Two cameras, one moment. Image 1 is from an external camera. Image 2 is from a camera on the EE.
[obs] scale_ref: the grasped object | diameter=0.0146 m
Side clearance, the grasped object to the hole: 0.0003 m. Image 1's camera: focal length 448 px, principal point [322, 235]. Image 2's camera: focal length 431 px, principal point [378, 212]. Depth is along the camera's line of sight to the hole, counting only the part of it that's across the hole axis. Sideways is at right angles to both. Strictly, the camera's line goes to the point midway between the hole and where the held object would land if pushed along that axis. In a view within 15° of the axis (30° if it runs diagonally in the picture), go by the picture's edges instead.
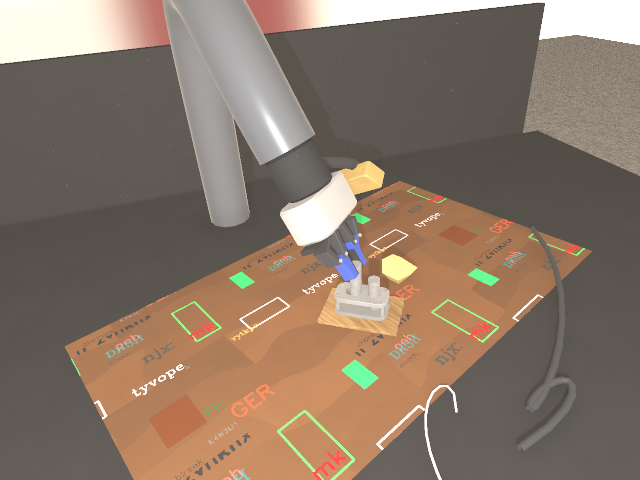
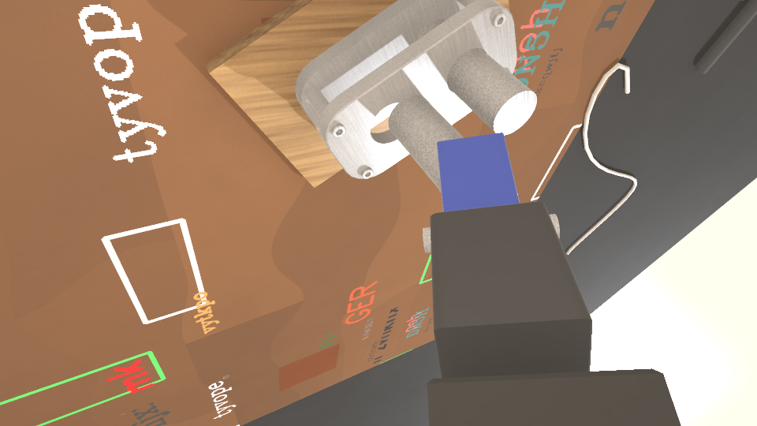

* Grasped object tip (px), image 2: [408, 115]
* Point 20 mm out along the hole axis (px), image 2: [425, 164]
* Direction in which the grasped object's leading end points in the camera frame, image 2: [-0.47, -0.69, 0.55]
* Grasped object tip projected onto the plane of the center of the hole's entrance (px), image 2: [408, 115]
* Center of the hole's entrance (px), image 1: [351, 291]
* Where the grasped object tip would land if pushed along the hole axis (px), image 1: [356, 292]
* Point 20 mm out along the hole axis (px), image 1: [351, 278]

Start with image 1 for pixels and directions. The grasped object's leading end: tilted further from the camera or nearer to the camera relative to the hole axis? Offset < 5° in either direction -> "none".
none

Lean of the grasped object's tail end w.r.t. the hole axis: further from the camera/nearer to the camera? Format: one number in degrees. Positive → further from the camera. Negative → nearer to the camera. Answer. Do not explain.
-1
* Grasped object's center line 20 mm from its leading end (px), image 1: [355, 279]
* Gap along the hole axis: 0.2 mm
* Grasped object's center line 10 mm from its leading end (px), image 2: [425, 134]

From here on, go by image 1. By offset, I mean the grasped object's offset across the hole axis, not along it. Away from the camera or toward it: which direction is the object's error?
Toward the camera.
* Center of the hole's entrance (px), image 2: [392, 123]
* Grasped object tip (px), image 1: [356, 292]
